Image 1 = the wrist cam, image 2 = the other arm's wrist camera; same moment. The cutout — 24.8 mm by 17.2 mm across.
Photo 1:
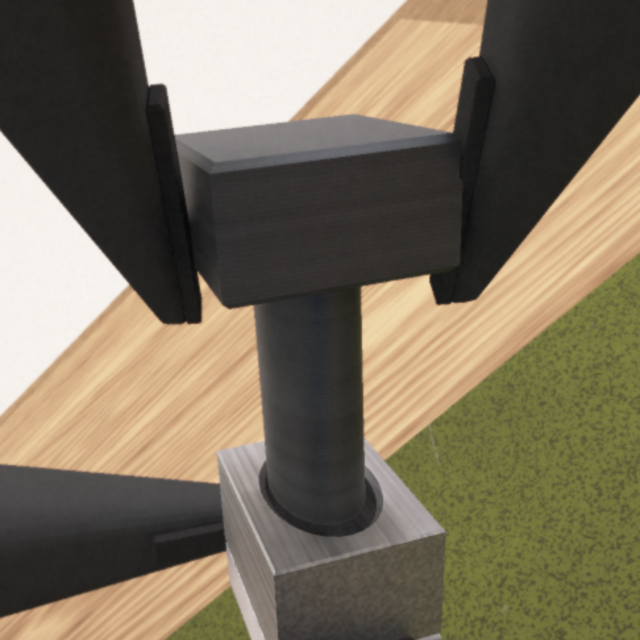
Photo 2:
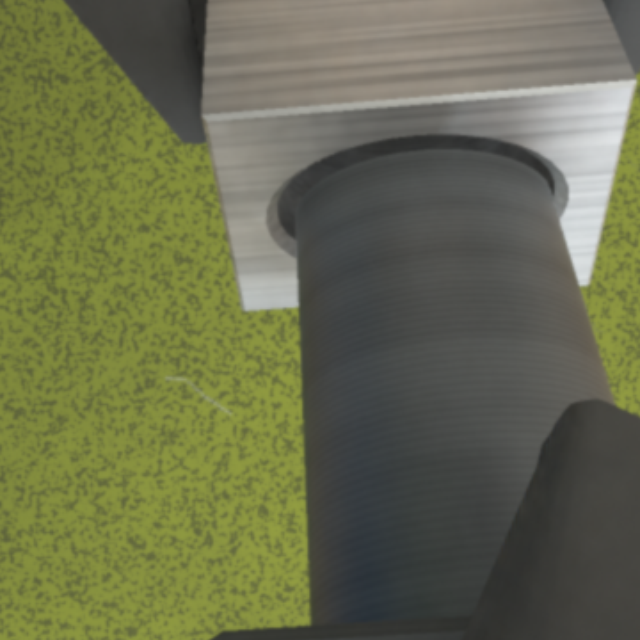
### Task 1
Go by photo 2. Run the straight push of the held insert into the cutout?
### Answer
Yes. It's lined up and straight, so guide it straight in.

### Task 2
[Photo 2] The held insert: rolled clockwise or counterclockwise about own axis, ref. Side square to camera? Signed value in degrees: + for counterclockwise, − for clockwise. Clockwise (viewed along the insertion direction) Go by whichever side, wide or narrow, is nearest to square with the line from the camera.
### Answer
-7

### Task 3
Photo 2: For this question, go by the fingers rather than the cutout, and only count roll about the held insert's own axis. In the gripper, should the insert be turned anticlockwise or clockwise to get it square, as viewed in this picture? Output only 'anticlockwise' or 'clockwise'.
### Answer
clockwise

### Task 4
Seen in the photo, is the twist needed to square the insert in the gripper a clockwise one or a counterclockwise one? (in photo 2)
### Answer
It's a clockwise twist.
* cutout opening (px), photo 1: [318, 485]
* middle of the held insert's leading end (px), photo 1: [315, 483]
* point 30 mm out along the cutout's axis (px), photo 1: [312, 316]
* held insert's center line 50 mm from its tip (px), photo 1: [299, 181]
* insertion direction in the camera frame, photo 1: [0.07, 0.92, 0.38]
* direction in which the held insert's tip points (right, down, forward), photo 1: [0.08, 0.92, 0.38]
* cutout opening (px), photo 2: [416, 211]
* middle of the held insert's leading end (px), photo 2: [422, 209]
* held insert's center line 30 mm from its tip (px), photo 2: [480, 553]
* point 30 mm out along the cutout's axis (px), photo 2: [472, 555]
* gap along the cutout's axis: 0 mm
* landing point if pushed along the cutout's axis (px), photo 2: [422, 207]
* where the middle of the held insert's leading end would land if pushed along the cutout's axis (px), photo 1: [315, 484]

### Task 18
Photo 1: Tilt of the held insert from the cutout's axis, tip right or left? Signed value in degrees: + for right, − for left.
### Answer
1
